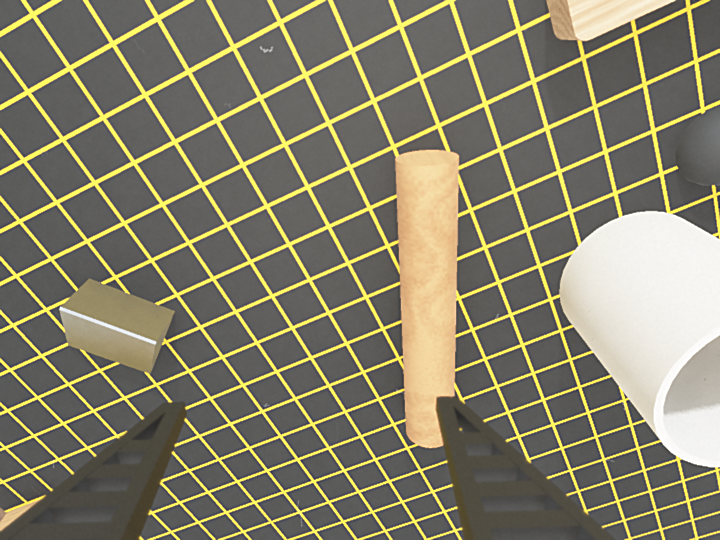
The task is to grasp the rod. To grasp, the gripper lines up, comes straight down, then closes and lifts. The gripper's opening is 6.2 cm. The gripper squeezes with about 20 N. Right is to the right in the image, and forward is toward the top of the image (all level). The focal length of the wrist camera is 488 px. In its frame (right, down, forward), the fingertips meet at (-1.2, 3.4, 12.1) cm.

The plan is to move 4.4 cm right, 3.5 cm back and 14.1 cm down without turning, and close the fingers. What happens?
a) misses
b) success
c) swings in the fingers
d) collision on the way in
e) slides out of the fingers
b

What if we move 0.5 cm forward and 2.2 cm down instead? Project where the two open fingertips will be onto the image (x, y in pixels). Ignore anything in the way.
(205, 339) and (424, 335)

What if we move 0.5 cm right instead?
(207, 407) and (456, 401)

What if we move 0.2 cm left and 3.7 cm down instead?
(213, 326) and (410, 323)

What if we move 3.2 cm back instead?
(204, 496) and (428, 491)

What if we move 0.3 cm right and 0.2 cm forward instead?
(196, 402) and (448, 396)

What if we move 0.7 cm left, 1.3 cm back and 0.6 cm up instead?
(157, 464) and (407, 458)
